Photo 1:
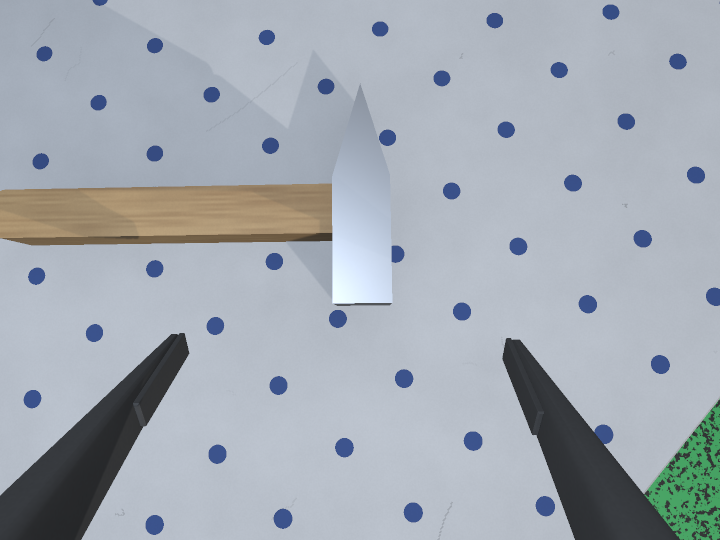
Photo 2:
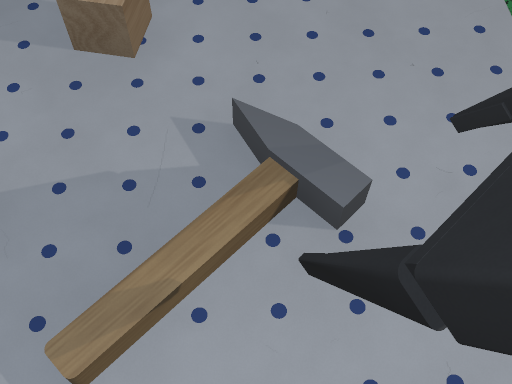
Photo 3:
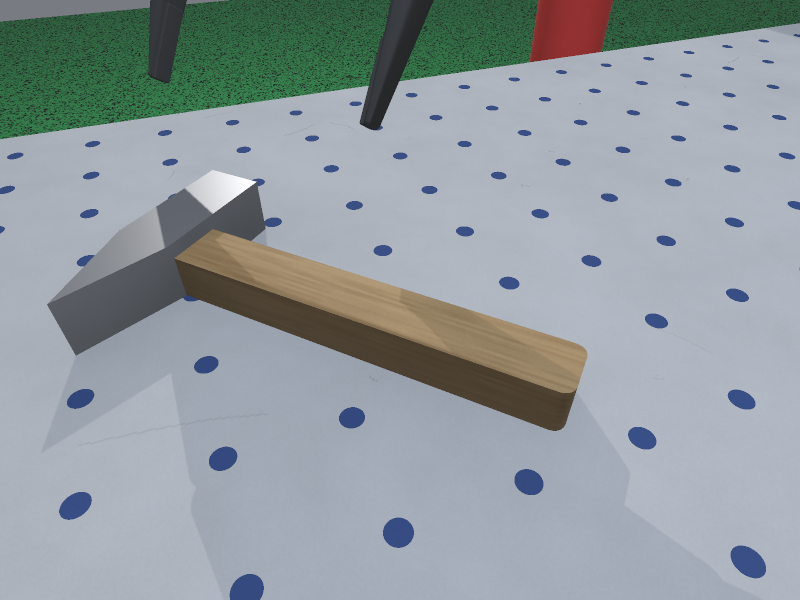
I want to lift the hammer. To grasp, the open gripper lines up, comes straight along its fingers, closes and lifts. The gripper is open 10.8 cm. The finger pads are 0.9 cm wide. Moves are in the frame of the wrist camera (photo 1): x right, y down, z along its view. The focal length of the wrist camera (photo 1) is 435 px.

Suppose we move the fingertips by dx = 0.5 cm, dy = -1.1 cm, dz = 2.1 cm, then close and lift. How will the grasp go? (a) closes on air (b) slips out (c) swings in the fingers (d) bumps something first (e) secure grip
a

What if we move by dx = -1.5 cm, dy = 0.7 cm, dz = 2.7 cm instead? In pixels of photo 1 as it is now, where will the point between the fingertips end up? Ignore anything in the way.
(308, 351)
